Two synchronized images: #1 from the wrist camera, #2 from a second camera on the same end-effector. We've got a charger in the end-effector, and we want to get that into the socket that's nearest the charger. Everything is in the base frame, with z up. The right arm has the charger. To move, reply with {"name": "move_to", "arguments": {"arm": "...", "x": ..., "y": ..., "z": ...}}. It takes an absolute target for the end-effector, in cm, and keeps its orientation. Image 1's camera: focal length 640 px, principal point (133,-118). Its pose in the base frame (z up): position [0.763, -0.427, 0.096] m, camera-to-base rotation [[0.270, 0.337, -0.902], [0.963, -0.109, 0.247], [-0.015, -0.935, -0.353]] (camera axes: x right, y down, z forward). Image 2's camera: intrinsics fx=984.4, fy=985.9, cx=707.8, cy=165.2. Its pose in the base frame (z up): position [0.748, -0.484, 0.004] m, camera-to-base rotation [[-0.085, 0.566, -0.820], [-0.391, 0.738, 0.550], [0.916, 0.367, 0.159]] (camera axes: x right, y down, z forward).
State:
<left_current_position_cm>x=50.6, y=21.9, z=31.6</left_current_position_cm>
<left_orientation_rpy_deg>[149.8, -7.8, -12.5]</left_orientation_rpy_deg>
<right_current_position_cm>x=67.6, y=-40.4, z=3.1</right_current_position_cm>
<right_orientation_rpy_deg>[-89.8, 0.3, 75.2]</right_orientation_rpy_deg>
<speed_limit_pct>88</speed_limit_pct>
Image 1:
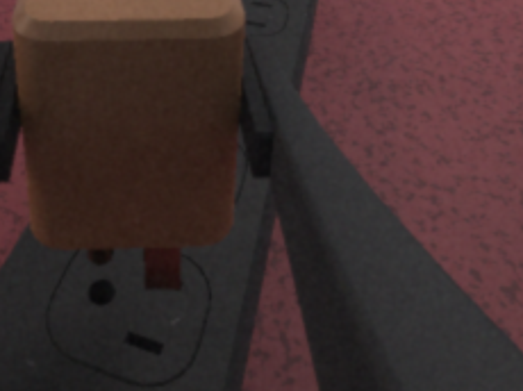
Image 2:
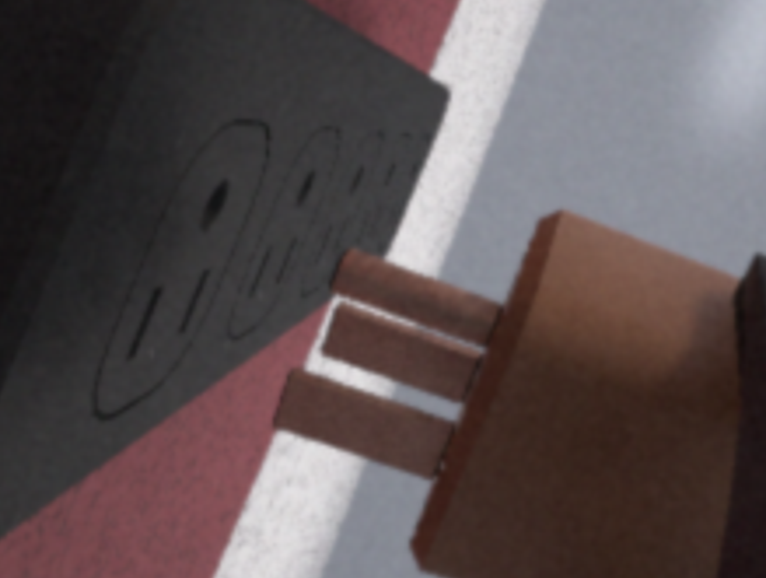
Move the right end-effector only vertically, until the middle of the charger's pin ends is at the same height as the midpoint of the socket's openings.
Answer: {"name": "move_to", "arguments": {"arm": "right", "x": 67.6, "y": -40.4, "z": 1.8}}
